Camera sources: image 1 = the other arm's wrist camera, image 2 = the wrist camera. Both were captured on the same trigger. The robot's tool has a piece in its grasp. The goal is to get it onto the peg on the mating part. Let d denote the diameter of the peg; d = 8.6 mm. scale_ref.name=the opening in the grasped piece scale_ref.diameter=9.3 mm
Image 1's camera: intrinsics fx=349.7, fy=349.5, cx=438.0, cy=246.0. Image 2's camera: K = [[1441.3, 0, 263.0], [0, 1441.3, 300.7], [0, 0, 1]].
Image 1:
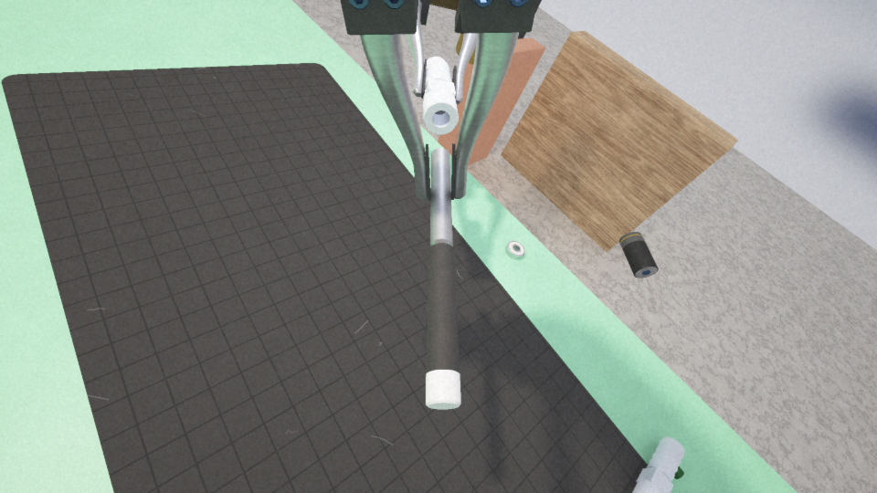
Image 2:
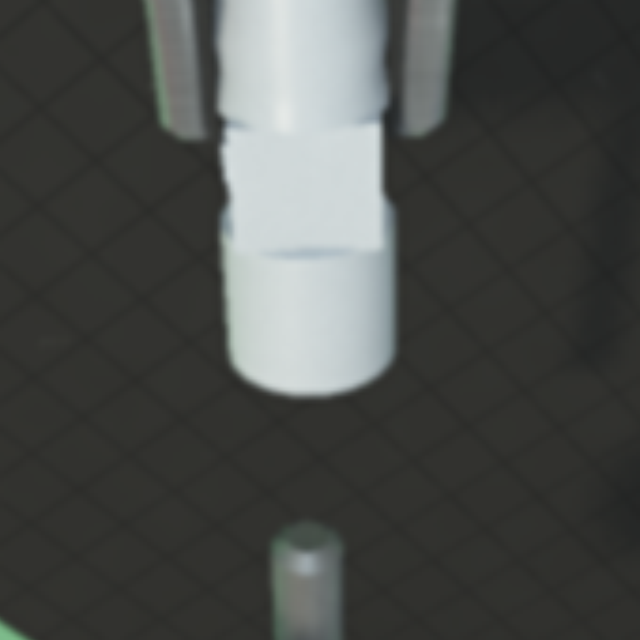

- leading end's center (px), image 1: [441, 119]
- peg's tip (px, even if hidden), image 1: [440, 152]
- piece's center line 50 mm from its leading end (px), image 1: [436, 79]
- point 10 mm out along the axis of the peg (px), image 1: [440, 139]
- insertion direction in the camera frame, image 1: [0.00, 0.81, -0.58]
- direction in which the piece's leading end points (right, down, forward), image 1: [0.05, 0.74, -0.67]
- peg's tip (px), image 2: [307, 537]
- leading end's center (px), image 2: [312, 349]
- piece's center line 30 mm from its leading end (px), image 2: [302, 96]
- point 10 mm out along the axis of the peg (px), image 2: [306, 479]
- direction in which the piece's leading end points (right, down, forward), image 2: [0.05, 0.86, 0.51]
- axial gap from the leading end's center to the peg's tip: 28.7 mm
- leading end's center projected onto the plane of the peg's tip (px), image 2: [314, 527]
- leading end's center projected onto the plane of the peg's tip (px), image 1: [441, 155]
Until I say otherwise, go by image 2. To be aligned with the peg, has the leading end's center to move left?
yes
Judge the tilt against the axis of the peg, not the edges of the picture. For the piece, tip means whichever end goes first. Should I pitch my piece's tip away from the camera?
Yes.
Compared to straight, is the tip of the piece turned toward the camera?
Yes
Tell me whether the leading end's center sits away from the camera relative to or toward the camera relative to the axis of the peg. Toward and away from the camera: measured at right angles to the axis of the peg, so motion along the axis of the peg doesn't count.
away
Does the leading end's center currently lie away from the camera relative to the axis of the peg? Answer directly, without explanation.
yes
